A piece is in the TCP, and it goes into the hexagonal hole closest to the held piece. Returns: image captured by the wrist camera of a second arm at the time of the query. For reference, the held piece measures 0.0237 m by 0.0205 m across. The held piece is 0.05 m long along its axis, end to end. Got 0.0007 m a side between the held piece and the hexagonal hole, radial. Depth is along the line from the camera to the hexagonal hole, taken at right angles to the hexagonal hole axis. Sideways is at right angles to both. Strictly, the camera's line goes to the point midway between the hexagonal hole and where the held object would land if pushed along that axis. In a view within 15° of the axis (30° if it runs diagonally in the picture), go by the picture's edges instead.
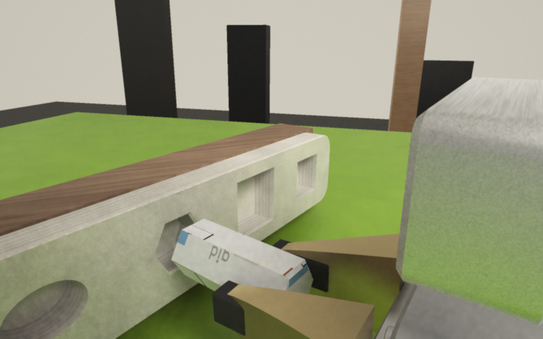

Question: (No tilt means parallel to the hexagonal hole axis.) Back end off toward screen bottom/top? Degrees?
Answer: Toward screen bottom, 2°

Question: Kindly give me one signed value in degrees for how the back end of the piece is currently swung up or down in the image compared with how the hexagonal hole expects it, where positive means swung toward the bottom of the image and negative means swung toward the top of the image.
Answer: +2°

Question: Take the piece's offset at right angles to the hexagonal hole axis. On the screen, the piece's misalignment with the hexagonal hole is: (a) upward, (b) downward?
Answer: (a) upward

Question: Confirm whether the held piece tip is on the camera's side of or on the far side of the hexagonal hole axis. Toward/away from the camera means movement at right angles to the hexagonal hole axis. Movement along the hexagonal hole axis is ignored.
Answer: Camera's side

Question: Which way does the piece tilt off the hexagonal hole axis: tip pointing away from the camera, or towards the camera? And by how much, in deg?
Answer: 0 degrees

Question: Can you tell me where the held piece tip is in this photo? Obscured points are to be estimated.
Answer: (192, 245)

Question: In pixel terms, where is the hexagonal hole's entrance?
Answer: (180, 243)

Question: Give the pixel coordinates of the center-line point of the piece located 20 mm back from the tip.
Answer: (229, 262)

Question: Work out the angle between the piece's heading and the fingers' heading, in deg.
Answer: 4

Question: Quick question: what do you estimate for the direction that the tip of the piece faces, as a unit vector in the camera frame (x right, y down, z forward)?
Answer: [-0.80, -0.21, 0.55]

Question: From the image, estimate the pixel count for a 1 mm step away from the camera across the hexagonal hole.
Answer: 1.6

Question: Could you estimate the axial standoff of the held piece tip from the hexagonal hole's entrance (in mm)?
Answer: 8.4

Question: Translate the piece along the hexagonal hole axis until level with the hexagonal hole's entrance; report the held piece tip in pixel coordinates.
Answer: (178, 239)

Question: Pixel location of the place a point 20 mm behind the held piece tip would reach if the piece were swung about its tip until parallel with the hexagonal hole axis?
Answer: (230, 261)

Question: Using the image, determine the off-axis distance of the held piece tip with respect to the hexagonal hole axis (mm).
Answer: 2.2
